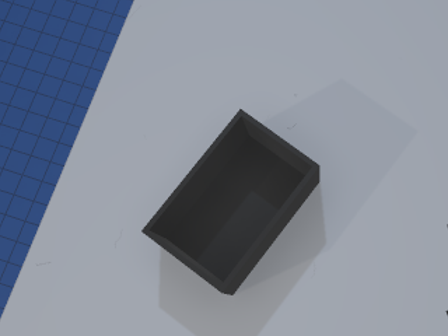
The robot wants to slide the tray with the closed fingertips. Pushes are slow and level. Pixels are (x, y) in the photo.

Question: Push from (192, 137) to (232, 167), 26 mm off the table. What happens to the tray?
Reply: It slides, and turns clockwise by about 20° (seen from above).
